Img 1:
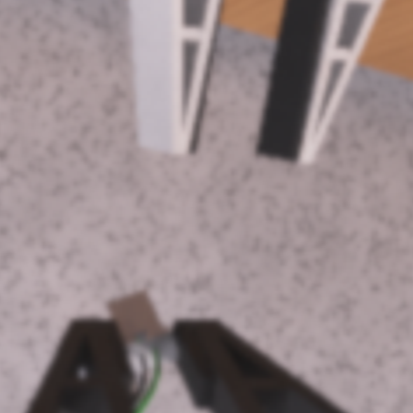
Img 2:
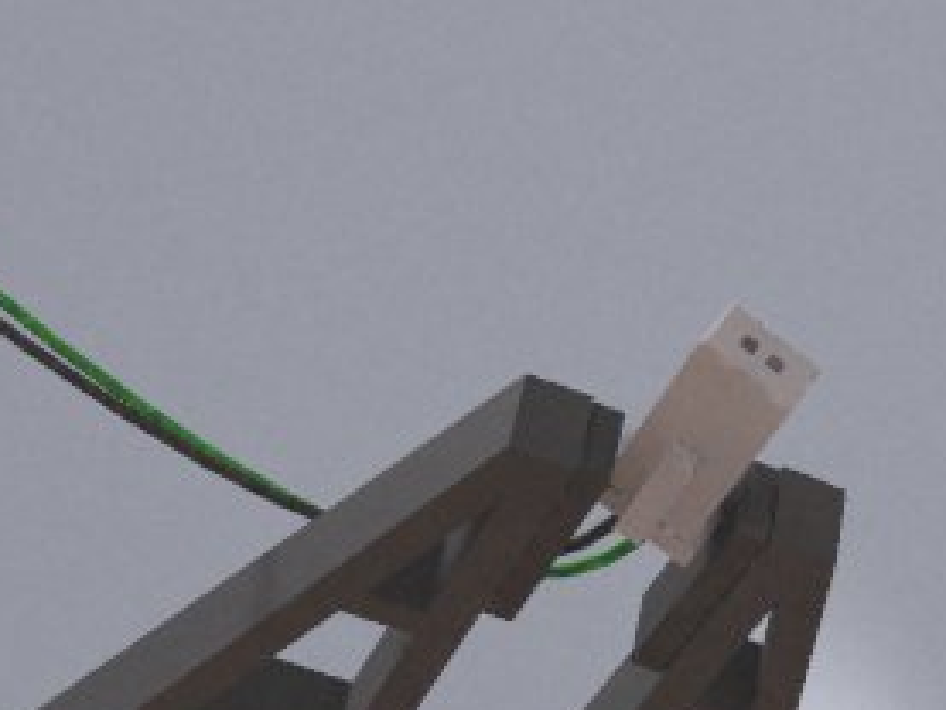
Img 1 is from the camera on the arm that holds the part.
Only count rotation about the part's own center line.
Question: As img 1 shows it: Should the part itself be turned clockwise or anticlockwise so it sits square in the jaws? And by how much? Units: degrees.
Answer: 22° clockwise
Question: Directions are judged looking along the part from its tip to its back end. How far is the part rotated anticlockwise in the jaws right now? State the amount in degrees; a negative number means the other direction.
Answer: -22
